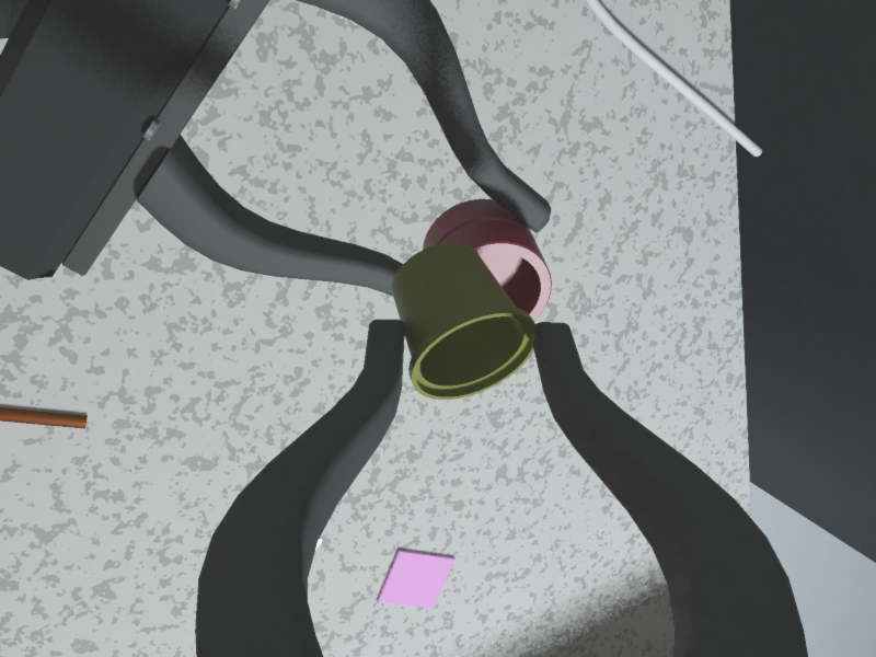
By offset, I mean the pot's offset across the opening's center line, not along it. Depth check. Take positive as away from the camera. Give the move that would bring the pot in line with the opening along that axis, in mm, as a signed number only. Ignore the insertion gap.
+13.6
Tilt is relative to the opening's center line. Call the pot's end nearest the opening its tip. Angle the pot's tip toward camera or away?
away
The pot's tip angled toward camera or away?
toward
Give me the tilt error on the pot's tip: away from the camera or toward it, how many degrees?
Toward the camera, 18°
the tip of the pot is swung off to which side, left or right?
left
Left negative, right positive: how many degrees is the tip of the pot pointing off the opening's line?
-8°
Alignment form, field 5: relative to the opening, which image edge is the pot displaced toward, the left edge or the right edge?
Left edge
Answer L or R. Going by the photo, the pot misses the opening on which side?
L
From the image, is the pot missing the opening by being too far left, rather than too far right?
Yes
